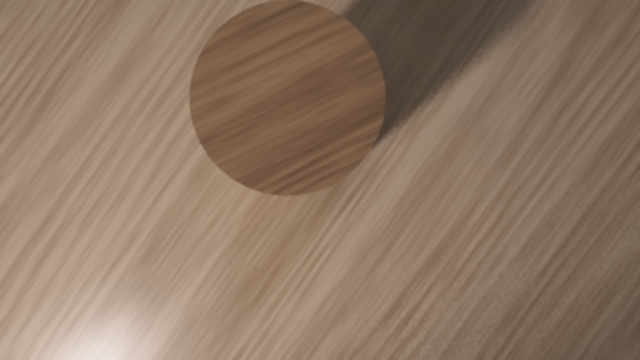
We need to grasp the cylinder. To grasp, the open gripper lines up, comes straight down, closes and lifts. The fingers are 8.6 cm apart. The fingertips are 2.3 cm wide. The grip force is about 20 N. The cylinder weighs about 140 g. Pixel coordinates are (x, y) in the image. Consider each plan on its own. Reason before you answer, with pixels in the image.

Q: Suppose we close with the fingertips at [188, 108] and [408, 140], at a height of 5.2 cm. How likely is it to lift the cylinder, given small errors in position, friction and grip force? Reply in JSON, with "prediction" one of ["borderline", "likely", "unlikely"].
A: Way in: clear.
The fingers overlap it by 3.9 cm from their tips.
Width at the pads: 5.7 cm
Once gripped, the pads press on it head-on.
Weight: about 140 g
Center of mass: [296, 121], 0.2 cm horizontally from the middle of where it's gripped
The pads can hold that.
Answer: {"prediction": "likely"}

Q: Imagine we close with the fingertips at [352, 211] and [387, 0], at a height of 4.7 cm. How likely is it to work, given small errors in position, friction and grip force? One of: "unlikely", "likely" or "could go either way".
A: Way in: clear.
The fingers overlap it by 4.4 cm from their tips.
They only catch its edge, so the first finger pushes it aside.
Answer: unlikely

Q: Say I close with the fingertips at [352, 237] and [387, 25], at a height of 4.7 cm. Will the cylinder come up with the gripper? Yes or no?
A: Way in: clear.
The fingers overlap it by 4.4 cm from their tips.
They meet a corner or a slope.
That's too steep for friction to hold.
Answer: No

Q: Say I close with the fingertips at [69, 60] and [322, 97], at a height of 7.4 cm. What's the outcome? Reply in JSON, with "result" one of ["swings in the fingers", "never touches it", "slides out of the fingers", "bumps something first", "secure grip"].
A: Way in: a finger hits the cylinder at [329, 47].
Answer: {"result": "bumps something first"}
